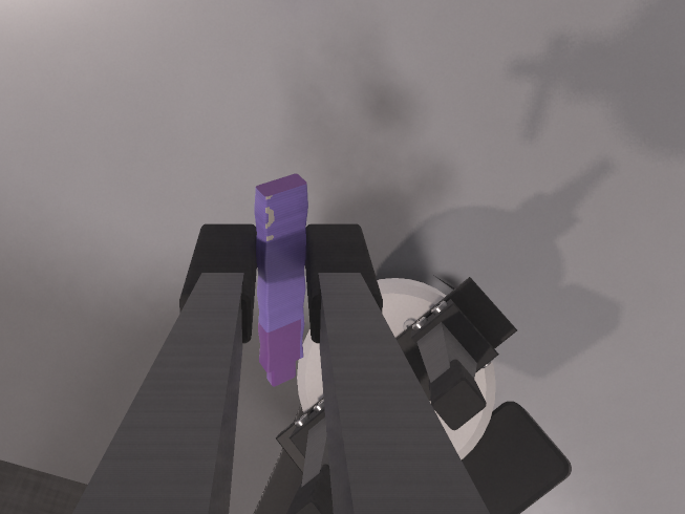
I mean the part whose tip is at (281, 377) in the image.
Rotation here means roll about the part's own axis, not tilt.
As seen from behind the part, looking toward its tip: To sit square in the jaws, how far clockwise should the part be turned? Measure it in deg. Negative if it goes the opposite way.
30
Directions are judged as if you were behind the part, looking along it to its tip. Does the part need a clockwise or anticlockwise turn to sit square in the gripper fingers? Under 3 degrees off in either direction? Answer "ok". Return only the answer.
Clockwise
